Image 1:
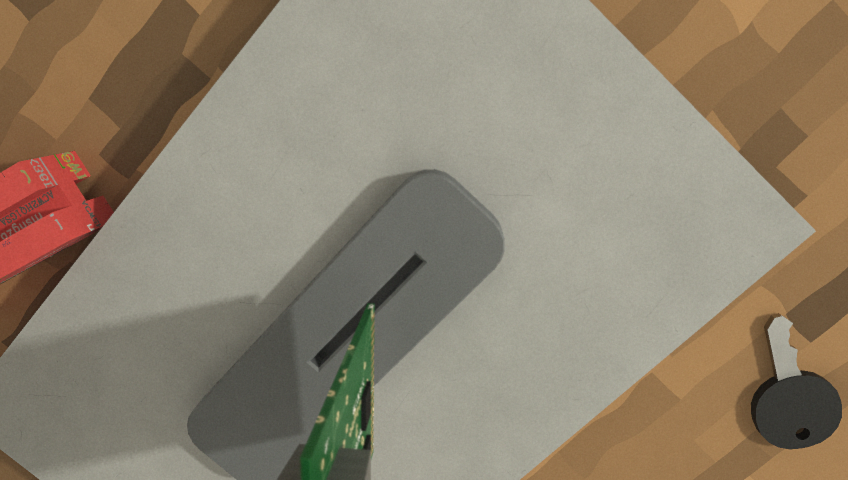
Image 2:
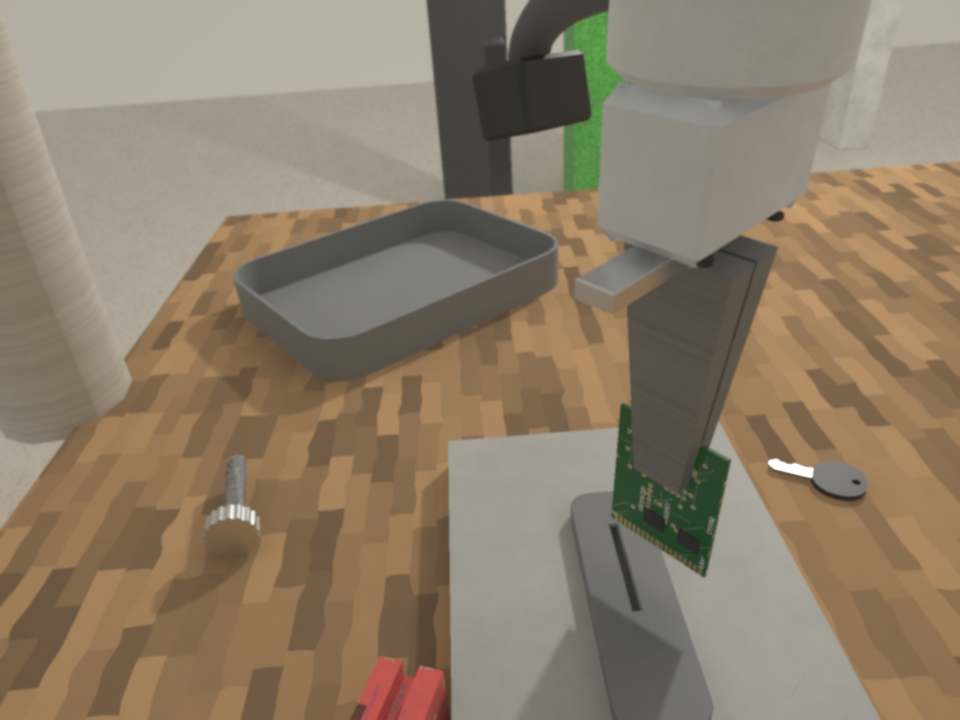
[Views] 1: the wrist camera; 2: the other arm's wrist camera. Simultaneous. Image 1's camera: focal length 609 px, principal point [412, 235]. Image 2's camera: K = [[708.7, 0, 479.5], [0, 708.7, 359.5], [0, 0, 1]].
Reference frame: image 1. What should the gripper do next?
Tilt the held module's tail end 3° towards the camera, pivoting on its leading end. Turn it 41° clockwise, as seen from its tail end. Move the held module 7.1 mm left and 9.0 mm towards the camera. Then guide it straight in.
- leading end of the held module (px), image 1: [370, 380]
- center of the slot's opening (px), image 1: [364, 313]
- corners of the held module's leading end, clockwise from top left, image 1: [367, 303], [374, 303], [373, 450], [367, 450]
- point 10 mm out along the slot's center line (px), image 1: [358, 329]
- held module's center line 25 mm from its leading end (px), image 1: [349, 444]
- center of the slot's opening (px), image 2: [624, 564]
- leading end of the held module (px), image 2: [656, 545]
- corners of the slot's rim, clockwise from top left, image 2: [609, 525], [616, 524], [640, 609], [632, 610]
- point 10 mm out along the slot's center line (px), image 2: [625, 546]
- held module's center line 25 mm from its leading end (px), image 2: [663, 497]
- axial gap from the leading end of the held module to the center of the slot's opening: 15.4 mm
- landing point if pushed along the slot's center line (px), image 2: [653, 573]
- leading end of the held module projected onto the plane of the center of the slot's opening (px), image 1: [379, 352]

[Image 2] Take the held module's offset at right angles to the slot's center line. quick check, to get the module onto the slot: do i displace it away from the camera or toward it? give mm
away from the camera, 2.3 mm

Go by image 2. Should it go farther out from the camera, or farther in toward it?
Farther out from the camera, 2.3 mm.
